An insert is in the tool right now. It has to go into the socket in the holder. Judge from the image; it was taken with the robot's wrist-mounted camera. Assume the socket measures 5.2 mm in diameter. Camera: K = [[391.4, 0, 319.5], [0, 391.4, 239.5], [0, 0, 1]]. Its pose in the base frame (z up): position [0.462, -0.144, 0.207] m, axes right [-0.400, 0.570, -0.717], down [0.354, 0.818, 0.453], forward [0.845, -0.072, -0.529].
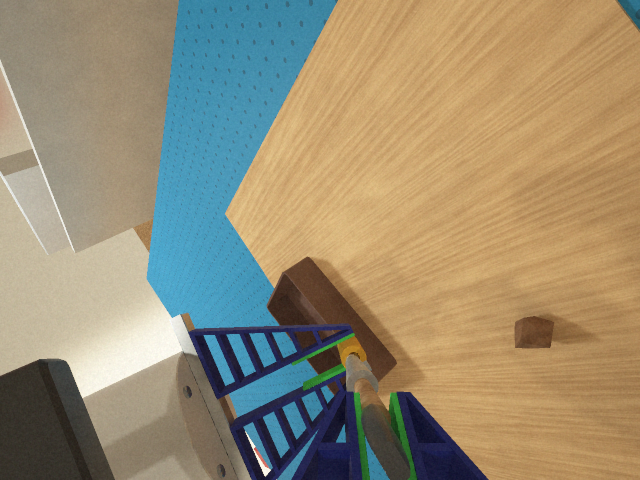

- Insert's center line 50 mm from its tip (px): (366, 397)

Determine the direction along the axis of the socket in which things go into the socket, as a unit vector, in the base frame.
[0.88, 0.00, -0.48]
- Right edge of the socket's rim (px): (360, 358)
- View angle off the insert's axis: 13°

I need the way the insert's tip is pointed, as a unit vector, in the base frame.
[0.88, 0.00, -0.48]

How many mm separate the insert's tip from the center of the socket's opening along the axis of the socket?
Can't tell exactly from nearly end-on: probably 0 to 7 mm. A side view would settle it.
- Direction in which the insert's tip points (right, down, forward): [0.00, 0.09, 1.00]
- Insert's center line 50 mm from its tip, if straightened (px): (366, 397)

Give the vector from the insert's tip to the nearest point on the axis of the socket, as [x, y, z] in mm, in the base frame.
[-0.4, 0.7, -0.8]

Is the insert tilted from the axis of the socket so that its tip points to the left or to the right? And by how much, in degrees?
0°

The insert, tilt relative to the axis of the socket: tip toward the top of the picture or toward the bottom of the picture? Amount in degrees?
0°

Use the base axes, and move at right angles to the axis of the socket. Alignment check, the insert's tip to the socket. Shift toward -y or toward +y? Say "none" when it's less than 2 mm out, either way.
none
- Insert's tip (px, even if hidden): (351, 359)
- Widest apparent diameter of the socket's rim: 13 px
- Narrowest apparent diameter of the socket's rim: 12 px
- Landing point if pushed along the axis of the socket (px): (351, 358)
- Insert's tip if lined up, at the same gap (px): (354, 359)
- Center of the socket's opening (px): (353, 358)
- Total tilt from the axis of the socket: 0°
